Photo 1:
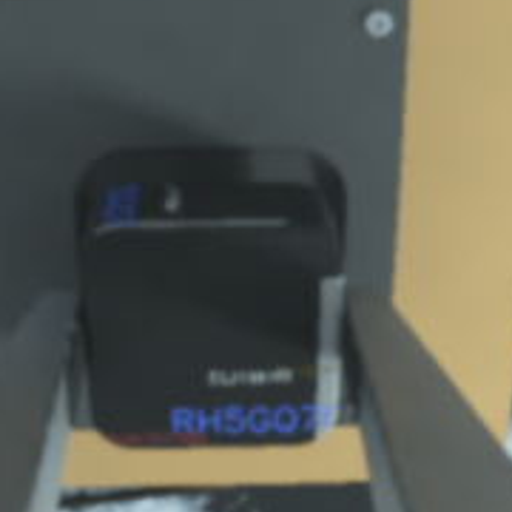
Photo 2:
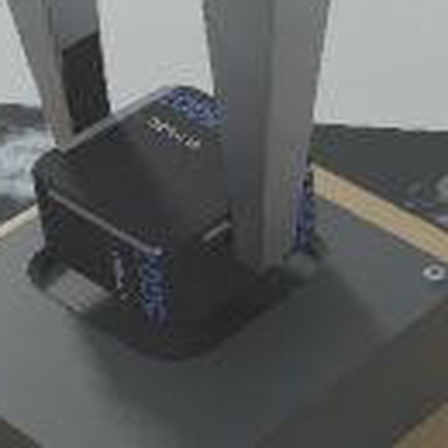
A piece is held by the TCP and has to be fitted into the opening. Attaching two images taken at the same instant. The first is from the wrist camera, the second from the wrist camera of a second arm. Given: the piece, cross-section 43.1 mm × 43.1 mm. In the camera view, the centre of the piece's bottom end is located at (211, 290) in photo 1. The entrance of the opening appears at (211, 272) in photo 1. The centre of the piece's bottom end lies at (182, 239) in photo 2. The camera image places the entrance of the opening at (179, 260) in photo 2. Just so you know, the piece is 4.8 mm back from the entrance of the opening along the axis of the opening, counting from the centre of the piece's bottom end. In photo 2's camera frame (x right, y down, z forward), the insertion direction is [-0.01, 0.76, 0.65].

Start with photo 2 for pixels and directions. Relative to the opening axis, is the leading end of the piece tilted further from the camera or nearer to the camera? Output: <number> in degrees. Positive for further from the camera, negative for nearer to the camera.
0

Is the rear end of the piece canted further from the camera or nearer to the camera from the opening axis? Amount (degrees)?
0°

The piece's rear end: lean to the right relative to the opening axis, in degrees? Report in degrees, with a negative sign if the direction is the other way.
0
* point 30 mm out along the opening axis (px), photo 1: (212, 354)
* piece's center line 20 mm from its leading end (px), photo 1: (212, 345)
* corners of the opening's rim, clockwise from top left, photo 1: (81, 159), (338, 155), (329, 375), (97, 378)
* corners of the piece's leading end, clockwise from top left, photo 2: (37, 246), (185, 156), (324, 232), (178, 333)
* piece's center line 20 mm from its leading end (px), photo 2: (172, 159)
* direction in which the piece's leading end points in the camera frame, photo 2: [-0.01, 0.76, 0.65]
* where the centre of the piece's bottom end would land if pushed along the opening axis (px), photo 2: (184, 257)
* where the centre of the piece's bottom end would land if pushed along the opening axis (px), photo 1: (211, 279)

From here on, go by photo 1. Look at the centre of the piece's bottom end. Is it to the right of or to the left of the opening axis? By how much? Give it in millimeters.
0 mm
